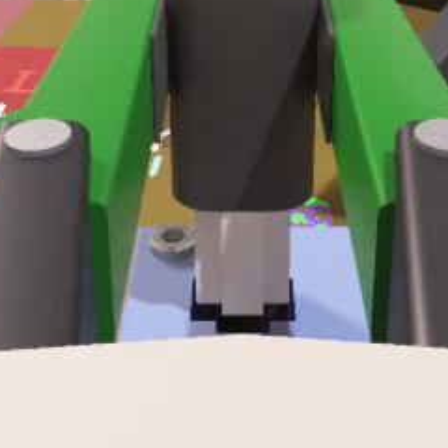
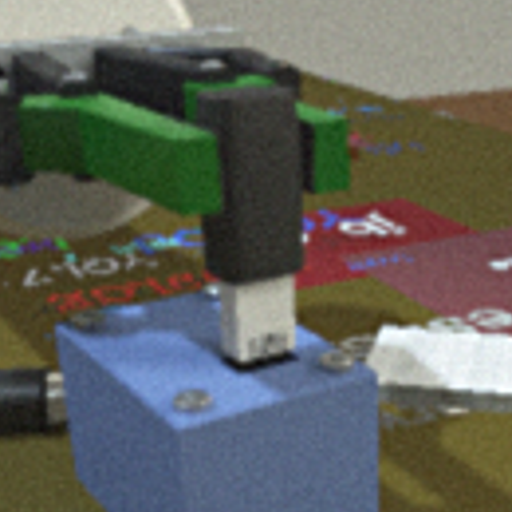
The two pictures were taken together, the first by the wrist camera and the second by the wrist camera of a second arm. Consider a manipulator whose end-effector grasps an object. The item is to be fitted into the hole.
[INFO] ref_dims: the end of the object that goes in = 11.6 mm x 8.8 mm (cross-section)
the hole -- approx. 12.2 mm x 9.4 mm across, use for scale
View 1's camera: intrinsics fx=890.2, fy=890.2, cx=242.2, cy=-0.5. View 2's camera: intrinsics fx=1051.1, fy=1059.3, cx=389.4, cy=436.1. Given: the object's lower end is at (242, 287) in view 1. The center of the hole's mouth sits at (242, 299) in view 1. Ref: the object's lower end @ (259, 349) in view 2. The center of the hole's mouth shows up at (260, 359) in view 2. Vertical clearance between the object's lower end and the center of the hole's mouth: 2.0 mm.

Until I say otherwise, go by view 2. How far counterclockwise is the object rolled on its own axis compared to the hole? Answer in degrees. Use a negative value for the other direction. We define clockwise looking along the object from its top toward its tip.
0.0

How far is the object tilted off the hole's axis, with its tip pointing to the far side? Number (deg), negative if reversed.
0.2

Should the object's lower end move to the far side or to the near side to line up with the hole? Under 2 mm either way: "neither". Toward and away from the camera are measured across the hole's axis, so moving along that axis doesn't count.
neither

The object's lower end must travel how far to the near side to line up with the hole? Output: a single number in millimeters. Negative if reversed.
0.2

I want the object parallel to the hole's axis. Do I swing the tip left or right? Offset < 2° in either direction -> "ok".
ok
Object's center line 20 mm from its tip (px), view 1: (242, 149)
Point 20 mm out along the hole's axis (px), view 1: (242, 164)
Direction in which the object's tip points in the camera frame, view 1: [0.00, 0.94, 0.34]
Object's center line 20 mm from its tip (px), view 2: (253, 243)
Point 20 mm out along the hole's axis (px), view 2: (254, 255)
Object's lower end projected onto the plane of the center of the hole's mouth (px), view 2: (259, 359)
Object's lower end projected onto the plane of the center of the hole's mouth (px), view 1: (242, 300)

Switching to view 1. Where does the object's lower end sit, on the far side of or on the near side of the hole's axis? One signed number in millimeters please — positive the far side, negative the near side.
-0.2
